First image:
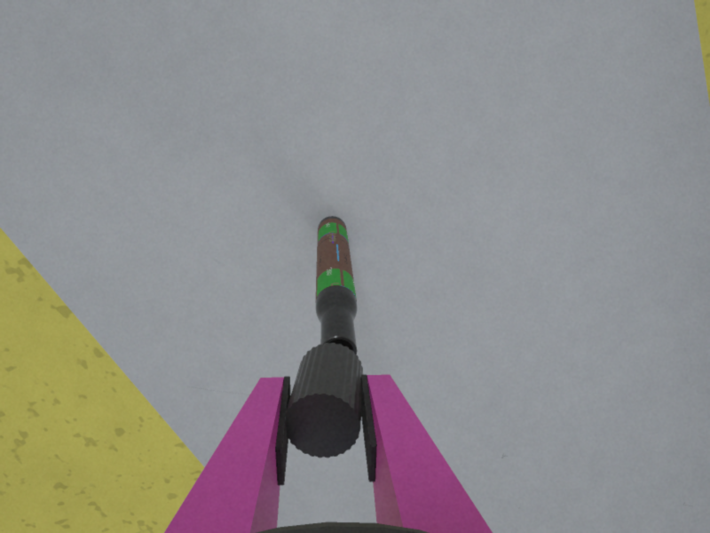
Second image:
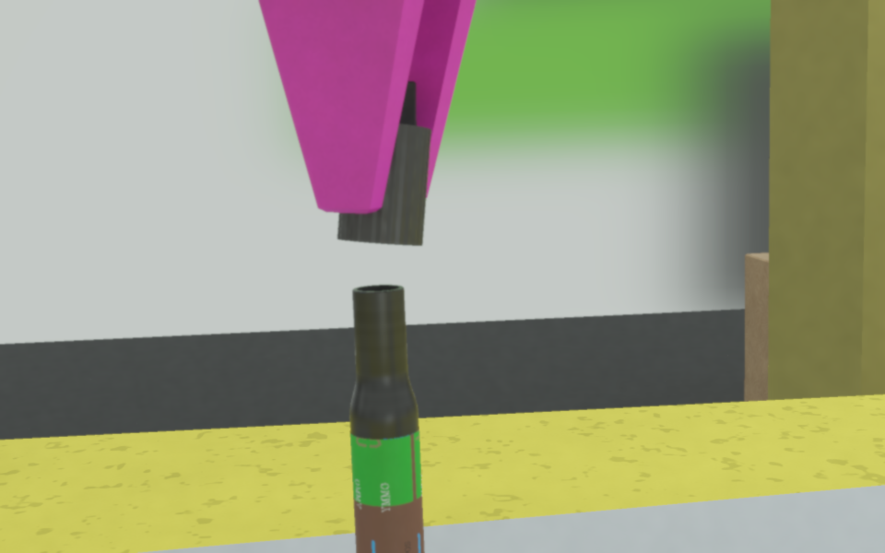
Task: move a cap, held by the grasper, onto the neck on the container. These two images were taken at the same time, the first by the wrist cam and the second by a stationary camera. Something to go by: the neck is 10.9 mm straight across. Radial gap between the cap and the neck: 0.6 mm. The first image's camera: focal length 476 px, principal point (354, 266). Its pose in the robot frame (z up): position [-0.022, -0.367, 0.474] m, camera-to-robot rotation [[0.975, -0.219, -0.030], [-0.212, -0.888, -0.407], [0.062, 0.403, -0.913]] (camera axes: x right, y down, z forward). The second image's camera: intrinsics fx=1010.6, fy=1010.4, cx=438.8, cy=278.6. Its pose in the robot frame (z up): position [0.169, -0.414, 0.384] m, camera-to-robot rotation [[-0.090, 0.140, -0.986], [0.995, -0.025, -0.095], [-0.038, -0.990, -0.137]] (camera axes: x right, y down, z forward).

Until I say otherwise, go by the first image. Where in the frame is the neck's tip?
(338, 352)
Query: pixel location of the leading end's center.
(331, 371)
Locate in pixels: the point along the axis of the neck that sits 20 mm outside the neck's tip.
(341, 395)
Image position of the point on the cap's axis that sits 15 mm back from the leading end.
(325, 403)
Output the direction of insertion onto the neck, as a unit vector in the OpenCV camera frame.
[-0.06, -0.40, 0.91]
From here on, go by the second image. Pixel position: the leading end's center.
(379, 242)
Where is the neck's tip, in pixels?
(378, 288)
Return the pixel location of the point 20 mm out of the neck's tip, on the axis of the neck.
(373, 191)
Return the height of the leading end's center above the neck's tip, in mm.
9
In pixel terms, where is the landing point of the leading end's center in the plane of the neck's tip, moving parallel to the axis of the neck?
(381, 286)
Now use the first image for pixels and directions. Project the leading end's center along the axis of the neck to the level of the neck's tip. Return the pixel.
(330, 352)
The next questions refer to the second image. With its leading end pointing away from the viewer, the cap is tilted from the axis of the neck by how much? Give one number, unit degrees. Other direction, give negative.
-4
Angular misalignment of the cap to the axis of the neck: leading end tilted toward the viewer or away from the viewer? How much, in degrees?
4 deg toward
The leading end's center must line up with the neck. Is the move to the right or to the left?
left
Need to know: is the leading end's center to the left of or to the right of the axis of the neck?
right
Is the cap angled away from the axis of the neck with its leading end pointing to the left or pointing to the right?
left
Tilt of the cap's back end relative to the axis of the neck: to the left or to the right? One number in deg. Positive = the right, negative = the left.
7
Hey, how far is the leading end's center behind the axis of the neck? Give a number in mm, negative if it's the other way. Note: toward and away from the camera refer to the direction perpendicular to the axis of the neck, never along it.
2
